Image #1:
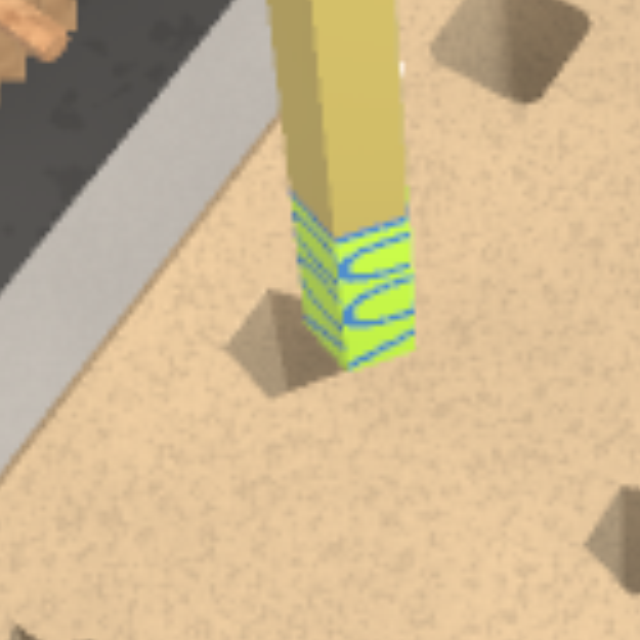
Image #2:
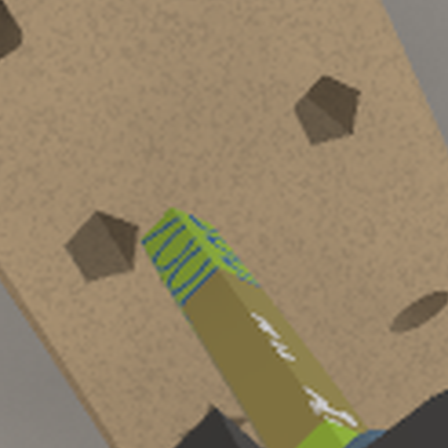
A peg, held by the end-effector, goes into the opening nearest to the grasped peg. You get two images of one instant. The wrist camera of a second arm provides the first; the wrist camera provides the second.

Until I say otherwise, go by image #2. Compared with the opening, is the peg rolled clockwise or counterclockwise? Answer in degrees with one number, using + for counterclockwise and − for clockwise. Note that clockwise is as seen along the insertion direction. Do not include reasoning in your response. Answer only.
-2
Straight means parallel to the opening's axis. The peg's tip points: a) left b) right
b
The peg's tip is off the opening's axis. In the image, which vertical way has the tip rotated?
Down
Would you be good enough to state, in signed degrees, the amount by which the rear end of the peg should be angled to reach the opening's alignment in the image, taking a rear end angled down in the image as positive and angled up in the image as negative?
+2°
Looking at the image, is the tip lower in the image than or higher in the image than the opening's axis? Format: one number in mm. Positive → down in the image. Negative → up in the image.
-5.2
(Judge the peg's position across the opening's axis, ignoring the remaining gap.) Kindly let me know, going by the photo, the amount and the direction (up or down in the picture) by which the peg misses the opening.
Up, 5.2 mm
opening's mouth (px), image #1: (288, 340)
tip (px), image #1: (366, 321)
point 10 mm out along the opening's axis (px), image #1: (276, 282)
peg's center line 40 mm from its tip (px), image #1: (340, 26)
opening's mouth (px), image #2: (104, 248)
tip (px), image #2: (177, 243)
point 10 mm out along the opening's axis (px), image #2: (122, 281)
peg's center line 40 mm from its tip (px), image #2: (281, 395)
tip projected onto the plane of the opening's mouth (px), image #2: (155, 211)
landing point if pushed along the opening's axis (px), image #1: (374, 379)
